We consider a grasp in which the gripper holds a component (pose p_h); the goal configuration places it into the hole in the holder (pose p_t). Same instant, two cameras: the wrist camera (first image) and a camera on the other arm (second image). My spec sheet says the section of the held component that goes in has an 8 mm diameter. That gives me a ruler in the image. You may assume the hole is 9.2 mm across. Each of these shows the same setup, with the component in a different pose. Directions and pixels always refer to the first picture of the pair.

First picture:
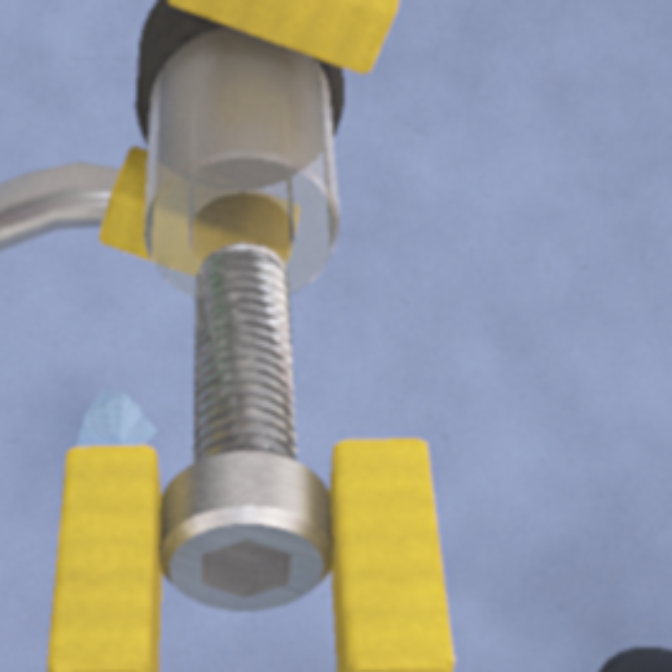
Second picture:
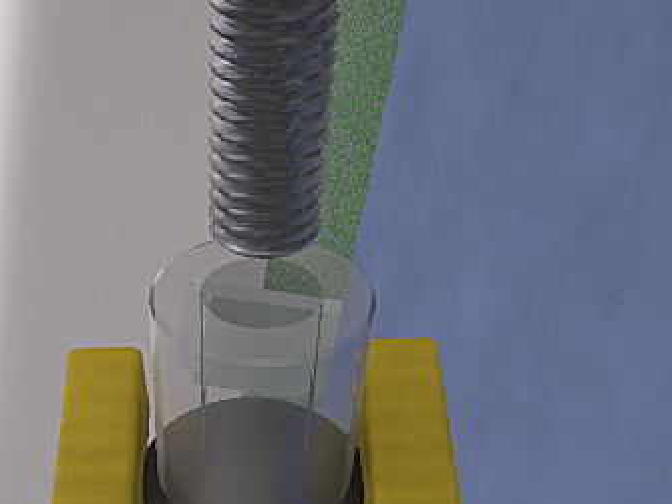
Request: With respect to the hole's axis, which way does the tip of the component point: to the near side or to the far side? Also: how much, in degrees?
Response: 0°

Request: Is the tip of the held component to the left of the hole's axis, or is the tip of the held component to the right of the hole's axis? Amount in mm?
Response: 0.0 mm

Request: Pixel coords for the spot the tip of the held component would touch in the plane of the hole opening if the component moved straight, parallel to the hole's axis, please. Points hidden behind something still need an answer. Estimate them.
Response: (241, 236)

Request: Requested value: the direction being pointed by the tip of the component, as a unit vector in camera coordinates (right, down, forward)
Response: [0.04, -0.83, 0.56]

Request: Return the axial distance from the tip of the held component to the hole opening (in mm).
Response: 5.2 mm

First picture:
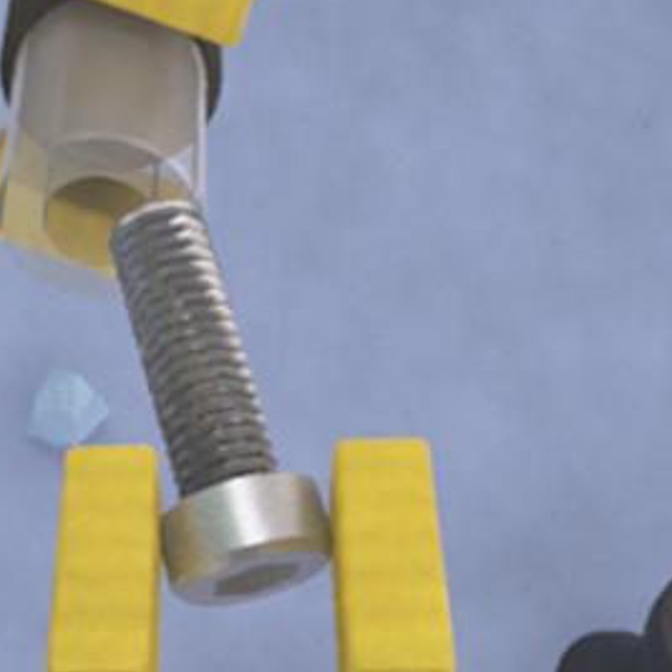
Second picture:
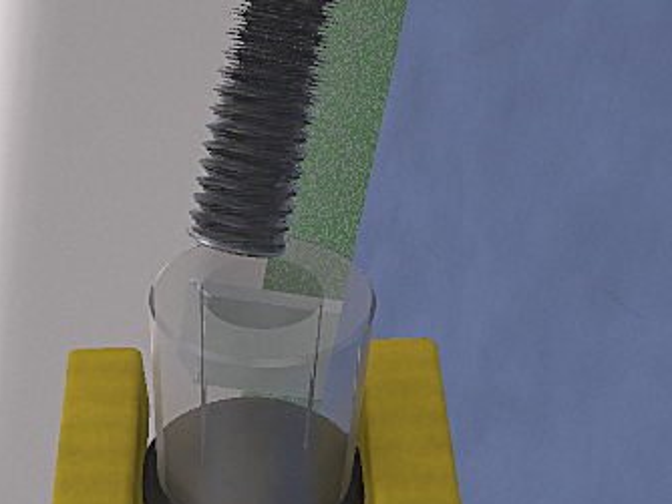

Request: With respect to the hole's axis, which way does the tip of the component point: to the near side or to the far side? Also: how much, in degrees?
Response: Near side, 15°

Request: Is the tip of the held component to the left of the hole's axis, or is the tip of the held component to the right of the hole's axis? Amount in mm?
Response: Right, 4.5 mm

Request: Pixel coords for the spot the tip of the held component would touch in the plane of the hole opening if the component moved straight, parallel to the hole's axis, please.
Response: (155, 215)

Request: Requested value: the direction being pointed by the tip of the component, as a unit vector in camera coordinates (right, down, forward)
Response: [-0.24, -0.93, 0.29]

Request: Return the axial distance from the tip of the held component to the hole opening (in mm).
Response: 1.5 mm

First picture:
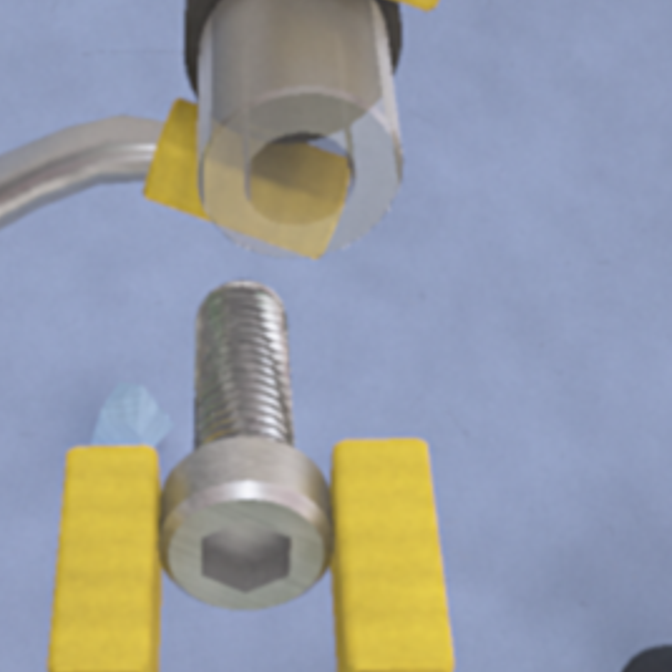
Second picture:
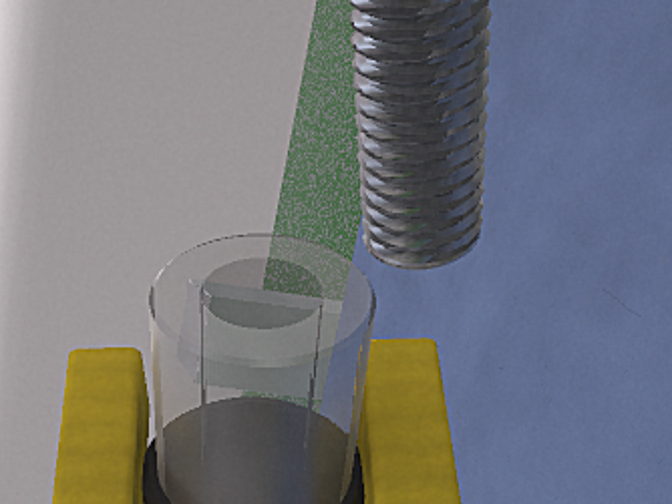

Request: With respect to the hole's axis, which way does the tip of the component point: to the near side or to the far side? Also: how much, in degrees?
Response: Far side, 10°

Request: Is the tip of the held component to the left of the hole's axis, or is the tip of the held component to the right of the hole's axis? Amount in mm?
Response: Left, 5.3 mm

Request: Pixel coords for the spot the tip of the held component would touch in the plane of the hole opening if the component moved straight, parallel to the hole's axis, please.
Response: (240, 274)

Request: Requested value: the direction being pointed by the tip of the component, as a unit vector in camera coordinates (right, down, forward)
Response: [0.05, -0.71, 0.70]

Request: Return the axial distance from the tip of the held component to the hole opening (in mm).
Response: 5.6 mm

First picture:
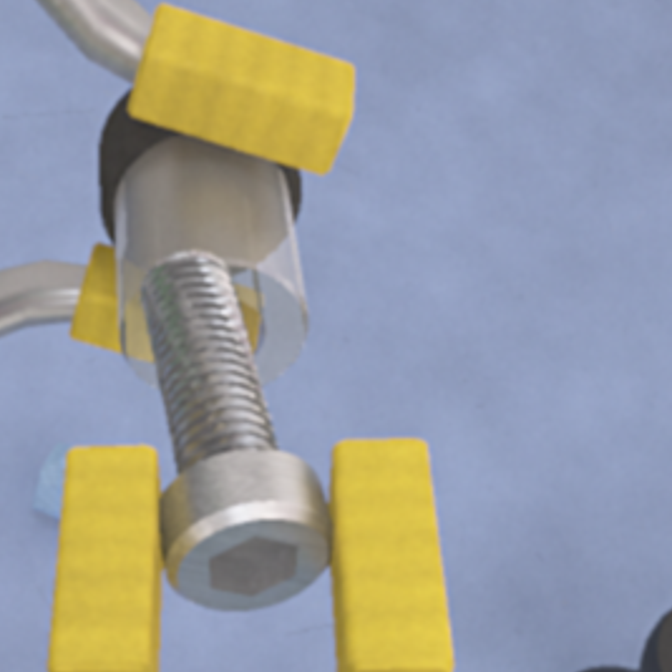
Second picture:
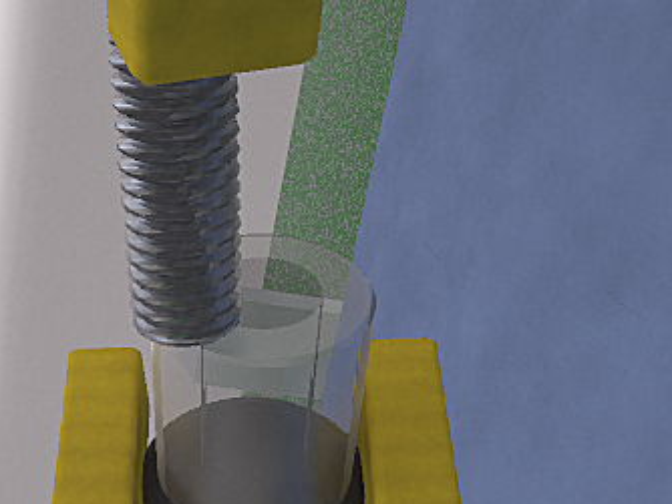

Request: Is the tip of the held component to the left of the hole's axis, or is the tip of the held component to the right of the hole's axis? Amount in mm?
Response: Left, 2.0 mm

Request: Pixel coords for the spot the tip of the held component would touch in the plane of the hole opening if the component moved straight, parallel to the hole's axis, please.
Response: (185, 281)

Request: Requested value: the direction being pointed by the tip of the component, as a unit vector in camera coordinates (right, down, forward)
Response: [-0.13, -0.80, 0.58]

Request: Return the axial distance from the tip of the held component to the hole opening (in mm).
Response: 0.5 mm
